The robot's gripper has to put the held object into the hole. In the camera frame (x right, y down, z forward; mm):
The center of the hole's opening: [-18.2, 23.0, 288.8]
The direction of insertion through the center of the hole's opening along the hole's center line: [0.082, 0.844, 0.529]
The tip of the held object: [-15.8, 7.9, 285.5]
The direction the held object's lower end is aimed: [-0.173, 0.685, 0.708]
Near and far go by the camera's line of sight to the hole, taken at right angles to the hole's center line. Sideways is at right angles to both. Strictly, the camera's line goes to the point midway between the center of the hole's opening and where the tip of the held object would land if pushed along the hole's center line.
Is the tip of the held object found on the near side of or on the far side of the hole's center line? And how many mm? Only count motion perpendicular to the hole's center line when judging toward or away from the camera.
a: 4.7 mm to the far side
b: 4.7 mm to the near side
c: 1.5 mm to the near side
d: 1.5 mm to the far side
a

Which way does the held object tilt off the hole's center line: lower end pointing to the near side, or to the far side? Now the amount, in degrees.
Far side, 16 deg

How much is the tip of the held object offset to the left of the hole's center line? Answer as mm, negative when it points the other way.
-4.2

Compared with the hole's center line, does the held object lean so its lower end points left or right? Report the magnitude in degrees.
Left, 13 deg
